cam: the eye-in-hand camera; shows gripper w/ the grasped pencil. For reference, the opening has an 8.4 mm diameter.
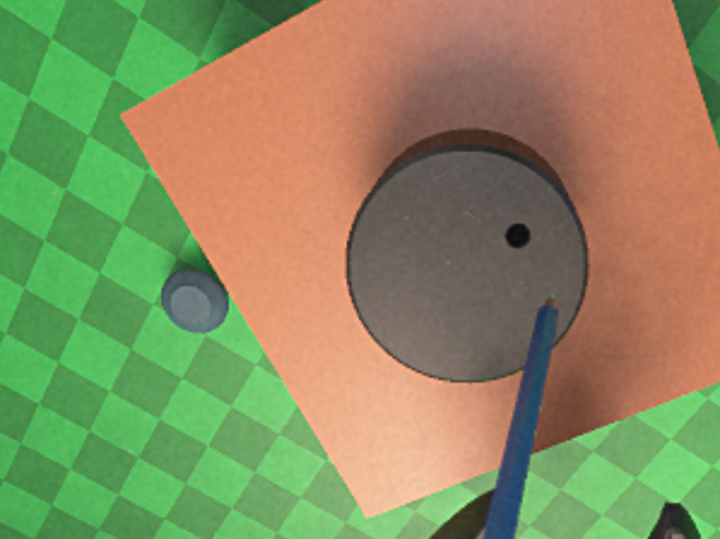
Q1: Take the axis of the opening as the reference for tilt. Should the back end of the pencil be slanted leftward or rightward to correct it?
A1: It should be slanted rightward.
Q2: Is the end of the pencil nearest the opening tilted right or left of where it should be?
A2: right
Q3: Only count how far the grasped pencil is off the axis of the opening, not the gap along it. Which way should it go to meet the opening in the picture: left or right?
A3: Left
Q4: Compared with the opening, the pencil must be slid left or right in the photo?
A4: Left
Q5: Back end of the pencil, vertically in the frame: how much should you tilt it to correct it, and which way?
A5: 9°, up
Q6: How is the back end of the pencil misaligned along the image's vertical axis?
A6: Tilted down
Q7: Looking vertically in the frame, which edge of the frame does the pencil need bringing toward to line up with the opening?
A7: The top edge
